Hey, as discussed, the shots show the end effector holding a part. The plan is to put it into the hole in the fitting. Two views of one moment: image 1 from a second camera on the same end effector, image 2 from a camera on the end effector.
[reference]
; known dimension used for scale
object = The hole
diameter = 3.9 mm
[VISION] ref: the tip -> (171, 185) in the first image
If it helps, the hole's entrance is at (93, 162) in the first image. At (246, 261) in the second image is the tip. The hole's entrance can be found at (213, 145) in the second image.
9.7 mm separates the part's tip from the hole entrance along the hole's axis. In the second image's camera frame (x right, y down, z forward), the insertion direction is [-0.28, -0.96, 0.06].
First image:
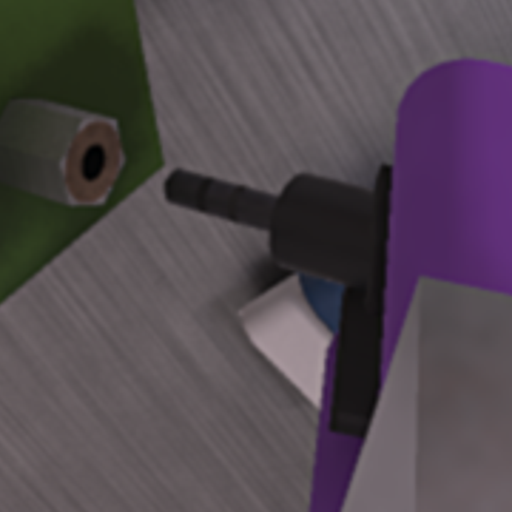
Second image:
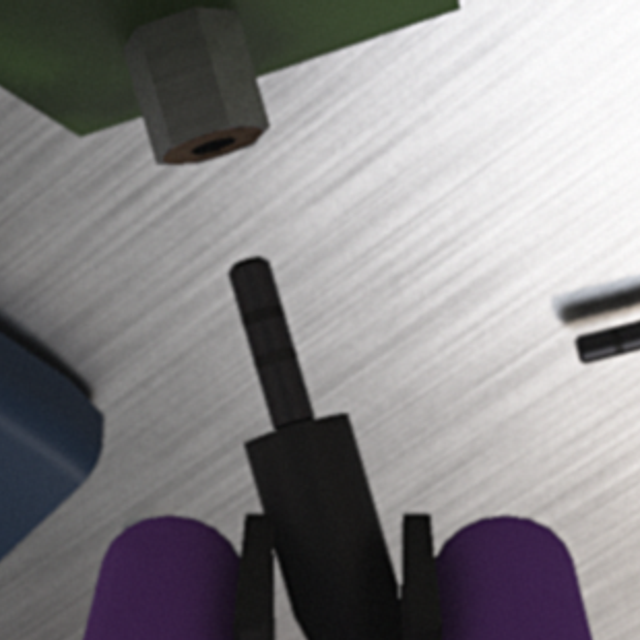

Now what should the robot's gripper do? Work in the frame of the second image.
It's lined up and straight, so slide it straight in.
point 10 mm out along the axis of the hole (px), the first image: (173, 185)
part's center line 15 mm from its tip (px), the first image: (306, 222)
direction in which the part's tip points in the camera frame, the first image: [-0.89, -0.15, 0.44]
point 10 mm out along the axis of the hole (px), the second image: (247, 264)
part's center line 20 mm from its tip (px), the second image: (317, 501)
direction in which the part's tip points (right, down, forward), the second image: [-0.28, -0.96, 0.06]
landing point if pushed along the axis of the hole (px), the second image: (213, 145)
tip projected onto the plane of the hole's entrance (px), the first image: (93, 162)
